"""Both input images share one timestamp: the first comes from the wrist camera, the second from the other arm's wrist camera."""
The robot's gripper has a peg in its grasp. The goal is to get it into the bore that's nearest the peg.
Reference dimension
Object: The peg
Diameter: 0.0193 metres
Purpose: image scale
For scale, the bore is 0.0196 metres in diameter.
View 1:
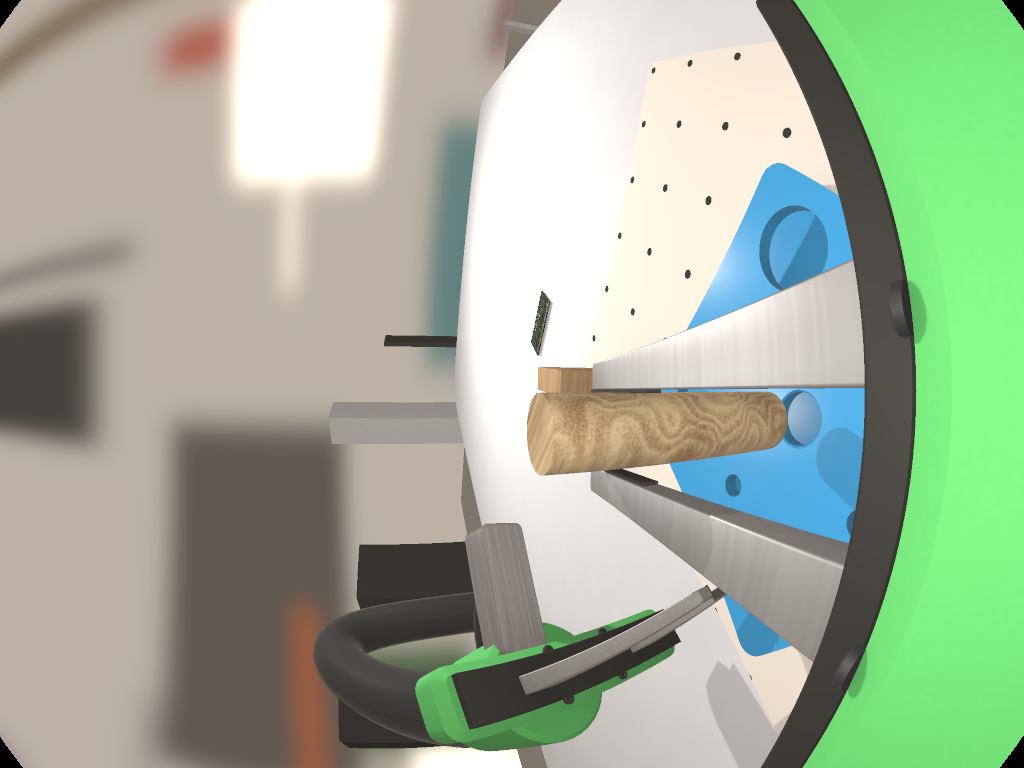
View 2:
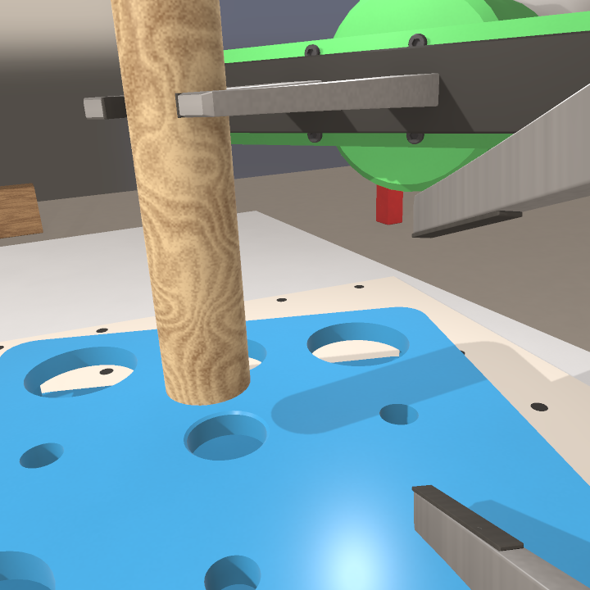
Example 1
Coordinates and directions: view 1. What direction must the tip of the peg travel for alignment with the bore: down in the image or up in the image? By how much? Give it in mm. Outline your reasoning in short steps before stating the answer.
Tip at (765, 420), bore at (798, 419)
Gap along the axis ≈ 15.9 mm
Pushed straight in, it lands at (790, 417)
Its miss has a component of 2.4 px up in the image
Scale that way ≈ 2.8 px/mm
Offset = 2.4 / 2.8 = 0.9 mm
Answer: Down, 0.9 mm
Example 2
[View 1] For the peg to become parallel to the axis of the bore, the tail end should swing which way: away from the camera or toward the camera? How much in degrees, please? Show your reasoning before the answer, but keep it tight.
Tip at (765, 420)
50 mm back along its center line: (649, 428)
If it were straight, that would be at (649, 429)
The difference has a component of 0.3 px toward the camera
At about 2.14 px/mm, that's 0.3 / 2.14 = 0.1 mm
Its tail end leans asin(0.1 / 50) = 0° that way
Answer: 0°
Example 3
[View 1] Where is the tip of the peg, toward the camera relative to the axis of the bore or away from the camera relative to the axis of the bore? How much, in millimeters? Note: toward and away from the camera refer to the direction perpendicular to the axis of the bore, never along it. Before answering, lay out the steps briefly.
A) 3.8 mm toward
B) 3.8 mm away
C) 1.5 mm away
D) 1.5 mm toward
View 1: tip at (765, 420), bore at (798, 419)
View 2: tip at (208, 383), bore at (226, 433)
Let g be the gap along the axis, d the offset away from view 1's camera, and s the offset downward in view 1
s ≈ -0.8 mm
In view 1 it looks 11.9 mm out along the axis: 0.55 g + 0.84 d = 11.9
In view 2 it looks 11.8 mm out along the axis: 0.83 g - 0.44 d - 0.34 s = 11.8
Solving: g = 15.9 mm, d = 3.8 mm
Answer: B
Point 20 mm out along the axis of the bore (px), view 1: (766, 422)
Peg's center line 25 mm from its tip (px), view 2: (197, 280)
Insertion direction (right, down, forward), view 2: [0.04, 0.94, 0.35]
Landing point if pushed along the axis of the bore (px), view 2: (214, 441)
